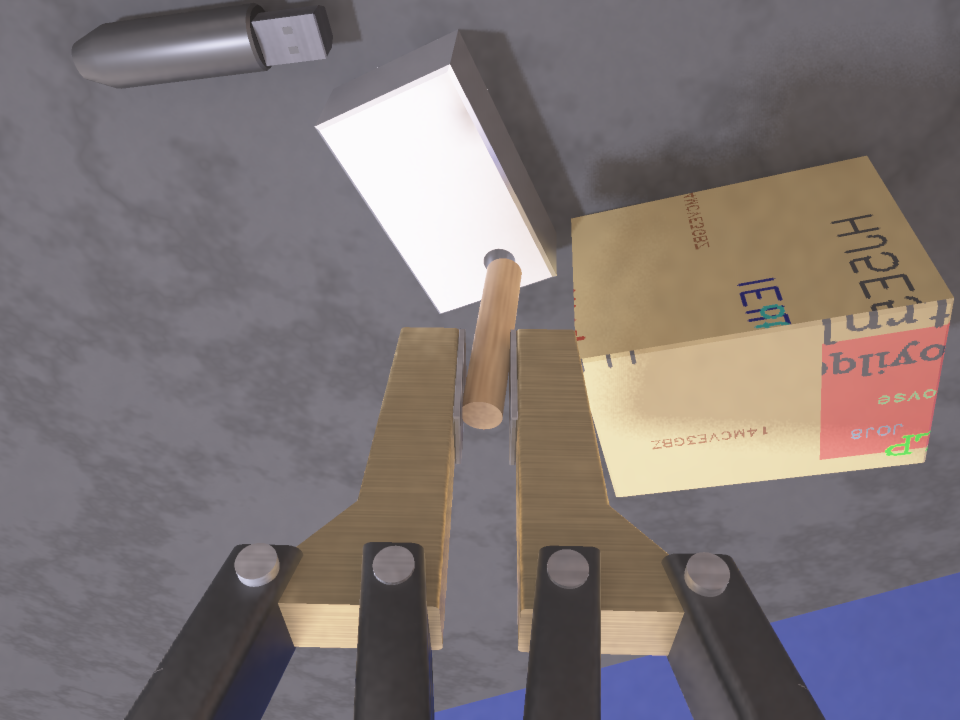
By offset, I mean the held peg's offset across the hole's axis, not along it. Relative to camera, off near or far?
Near
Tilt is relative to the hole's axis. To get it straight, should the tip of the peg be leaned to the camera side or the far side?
Lean it 2.1° to the far side.
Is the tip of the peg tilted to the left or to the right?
The tip is tilted to the right.
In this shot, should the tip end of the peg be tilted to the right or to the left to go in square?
It should be tilted to the left.
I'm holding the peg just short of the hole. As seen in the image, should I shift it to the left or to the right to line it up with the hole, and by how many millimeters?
To the left, 1 mm
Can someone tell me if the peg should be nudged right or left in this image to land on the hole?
It should be nudged left.
